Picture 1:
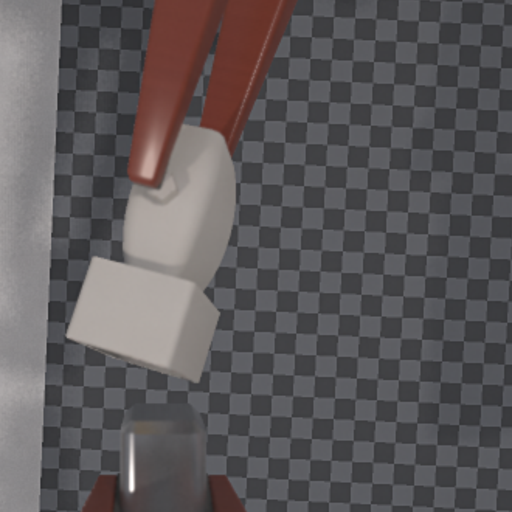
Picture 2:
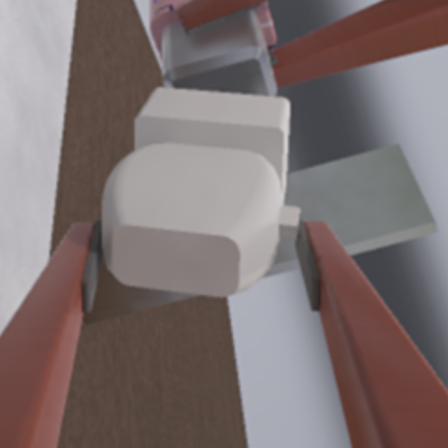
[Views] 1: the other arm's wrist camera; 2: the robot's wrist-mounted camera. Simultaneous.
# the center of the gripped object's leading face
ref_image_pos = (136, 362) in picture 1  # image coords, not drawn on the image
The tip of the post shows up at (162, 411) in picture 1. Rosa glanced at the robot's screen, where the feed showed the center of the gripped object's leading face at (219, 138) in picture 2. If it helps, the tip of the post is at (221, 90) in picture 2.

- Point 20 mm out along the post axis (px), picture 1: (162, 312)
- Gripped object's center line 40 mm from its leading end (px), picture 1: (194, 183)
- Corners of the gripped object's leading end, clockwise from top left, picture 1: (62, 336), (168, 368), (199, 384), (111, 357)
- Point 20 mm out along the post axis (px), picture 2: (228, 147)
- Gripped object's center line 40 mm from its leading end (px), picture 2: (184, 234)
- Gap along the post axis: 9.6 mm
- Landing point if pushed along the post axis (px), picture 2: (216, 111)
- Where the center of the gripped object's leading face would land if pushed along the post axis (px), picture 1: (136, 409)
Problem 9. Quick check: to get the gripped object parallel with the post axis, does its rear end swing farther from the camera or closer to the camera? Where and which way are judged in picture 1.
Closer
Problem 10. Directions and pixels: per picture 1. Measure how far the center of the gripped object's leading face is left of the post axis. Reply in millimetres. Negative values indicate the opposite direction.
5.4
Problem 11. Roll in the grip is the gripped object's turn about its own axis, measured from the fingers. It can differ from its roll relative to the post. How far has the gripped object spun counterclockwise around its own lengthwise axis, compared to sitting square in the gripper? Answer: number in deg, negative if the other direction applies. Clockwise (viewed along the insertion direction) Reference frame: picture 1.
-1.2
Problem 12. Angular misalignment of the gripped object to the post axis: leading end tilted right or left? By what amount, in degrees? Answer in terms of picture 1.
Left, 17.8 degrees
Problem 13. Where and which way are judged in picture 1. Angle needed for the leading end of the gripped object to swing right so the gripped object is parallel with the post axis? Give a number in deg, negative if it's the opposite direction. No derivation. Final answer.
17.8
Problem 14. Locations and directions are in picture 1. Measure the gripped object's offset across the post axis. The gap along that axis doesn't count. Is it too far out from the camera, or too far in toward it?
Too far out from the camera, 2.7 mm.
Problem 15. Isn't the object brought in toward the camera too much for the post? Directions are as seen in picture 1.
No
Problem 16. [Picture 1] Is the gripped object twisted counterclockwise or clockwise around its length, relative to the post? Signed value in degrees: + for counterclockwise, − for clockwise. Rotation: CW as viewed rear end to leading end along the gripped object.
-16.7
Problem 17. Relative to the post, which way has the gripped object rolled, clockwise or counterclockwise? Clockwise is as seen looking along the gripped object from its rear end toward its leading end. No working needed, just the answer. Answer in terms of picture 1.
Clockwise
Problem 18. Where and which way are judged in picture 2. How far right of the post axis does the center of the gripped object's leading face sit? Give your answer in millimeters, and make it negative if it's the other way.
-1.8
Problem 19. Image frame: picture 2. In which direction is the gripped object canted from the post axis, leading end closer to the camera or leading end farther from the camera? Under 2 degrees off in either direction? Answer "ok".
Farther
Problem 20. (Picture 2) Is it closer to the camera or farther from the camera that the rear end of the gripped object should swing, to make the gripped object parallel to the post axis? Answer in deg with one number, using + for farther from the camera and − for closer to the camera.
16.3
